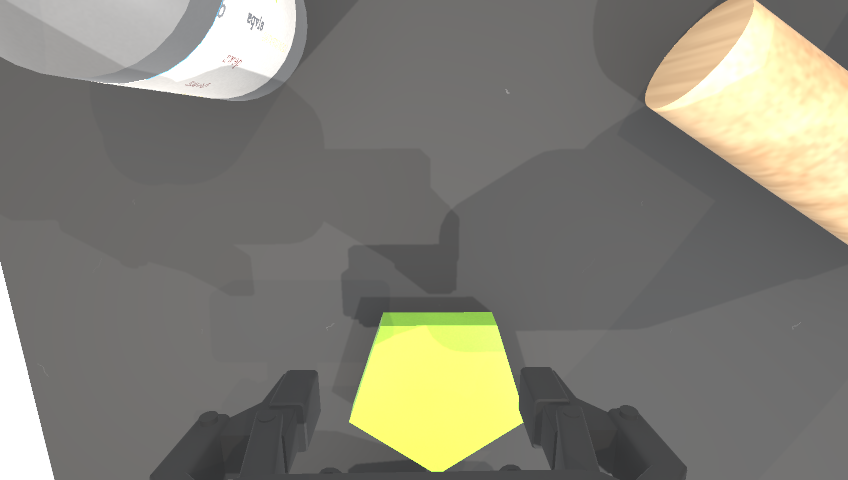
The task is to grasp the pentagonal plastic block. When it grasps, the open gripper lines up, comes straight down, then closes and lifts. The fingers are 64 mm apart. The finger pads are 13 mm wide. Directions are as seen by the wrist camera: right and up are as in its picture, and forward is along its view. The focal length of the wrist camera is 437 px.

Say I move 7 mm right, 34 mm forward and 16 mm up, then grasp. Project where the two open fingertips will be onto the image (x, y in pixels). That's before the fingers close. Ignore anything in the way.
(356, 322) and (517, 320)

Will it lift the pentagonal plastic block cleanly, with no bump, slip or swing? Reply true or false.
true
